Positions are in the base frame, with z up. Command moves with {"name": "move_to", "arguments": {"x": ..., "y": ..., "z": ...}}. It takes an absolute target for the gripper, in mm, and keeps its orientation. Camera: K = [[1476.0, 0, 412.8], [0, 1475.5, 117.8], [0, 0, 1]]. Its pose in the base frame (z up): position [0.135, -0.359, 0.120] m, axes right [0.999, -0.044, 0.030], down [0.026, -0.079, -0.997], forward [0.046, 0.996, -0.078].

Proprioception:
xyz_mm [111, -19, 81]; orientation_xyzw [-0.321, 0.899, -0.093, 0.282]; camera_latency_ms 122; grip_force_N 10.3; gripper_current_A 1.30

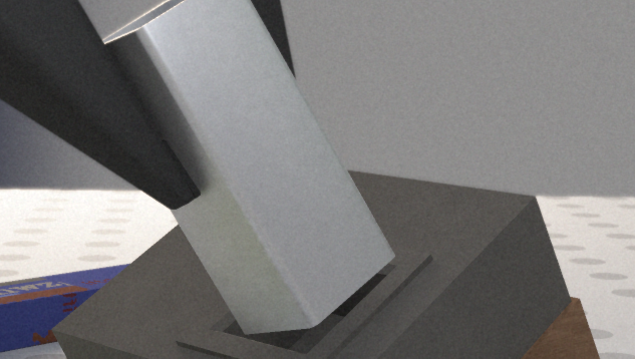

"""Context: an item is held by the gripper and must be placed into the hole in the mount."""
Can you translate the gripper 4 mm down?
{"name": "move_to", "arguments": {"x": 111, "y": -19, "z": 77}}
